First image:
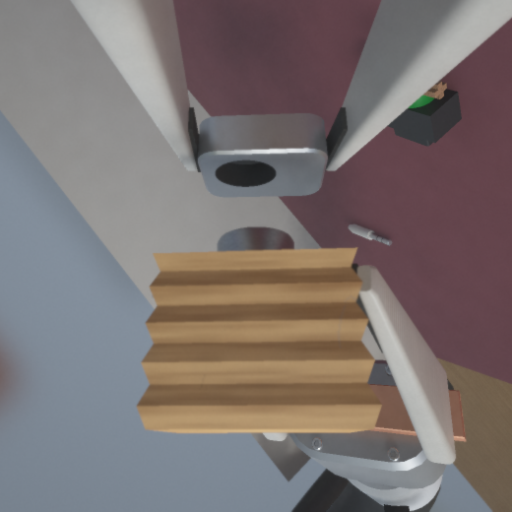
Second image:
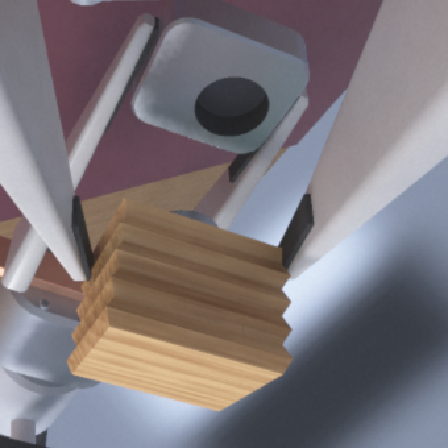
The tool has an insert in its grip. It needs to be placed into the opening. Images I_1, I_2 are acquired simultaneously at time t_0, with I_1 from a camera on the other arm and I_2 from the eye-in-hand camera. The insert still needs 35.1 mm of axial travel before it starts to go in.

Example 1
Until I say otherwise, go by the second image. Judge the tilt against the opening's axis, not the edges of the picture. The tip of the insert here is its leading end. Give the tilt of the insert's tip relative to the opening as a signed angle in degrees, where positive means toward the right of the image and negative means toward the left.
+3°

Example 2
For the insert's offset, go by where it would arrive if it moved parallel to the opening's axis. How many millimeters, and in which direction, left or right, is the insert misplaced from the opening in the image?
15 mm, left

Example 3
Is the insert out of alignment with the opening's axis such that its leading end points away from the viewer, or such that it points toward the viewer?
Toward

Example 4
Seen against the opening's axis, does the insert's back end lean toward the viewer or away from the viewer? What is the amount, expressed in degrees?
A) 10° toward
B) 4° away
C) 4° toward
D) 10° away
B

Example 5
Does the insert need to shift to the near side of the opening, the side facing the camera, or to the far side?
near
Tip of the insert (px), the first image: [255, 241]
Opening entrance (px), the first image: [245, 174]
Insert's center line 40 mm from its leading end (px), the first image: [259, 388]
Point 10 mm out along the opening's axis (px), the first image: [245, 197]
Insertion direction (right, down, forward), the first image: [0.01, -0.88, 0.47]
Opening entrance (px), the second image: [231, 108]
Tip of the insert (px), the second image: [184, 231]
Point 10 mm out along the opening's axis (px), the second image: [232, 128]
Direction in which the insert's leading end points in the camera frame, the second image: [0.14, -0.84, 0.53]
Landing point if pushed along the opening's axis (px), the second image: [187, 156]
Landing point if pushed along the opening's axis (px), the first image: [254, 142]
